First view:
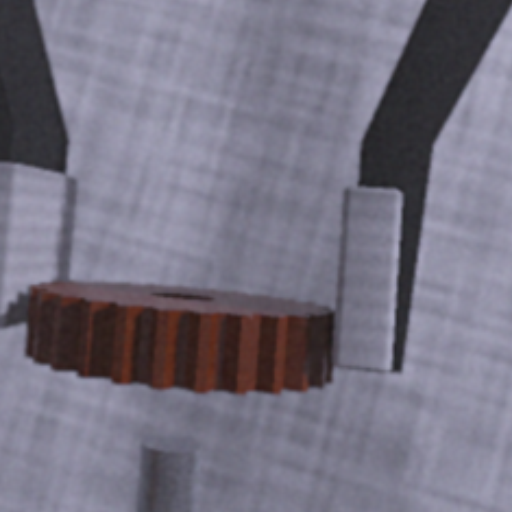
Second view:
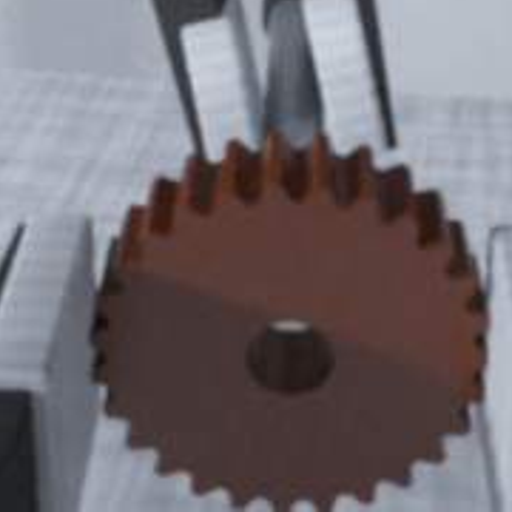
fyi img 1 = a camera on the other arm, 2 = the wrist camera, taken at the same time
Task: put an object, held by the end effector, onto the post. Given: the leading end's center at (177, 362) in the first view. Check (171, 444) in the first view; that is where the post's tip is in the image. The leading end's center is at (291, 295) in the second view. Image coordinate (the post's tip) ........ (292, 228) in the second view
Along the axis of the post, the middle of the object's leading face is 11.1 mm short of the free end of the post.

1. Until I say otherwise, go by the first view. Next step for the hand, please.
It's lined up and straight, so push it straight on.
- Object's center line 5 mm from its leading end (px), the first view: (180, 326)
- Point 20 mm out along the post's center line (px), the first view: (182, 297)
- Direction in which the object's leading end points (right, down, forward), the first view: [-0.08, 0.99, -0.06]
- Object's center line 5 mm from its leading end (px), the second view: (290, 329)
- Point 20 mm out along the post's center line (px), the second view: (290, 358)
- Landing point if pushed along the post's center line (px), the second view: (292, 228)
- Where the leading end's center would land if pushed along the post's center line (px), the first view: (171, 444)
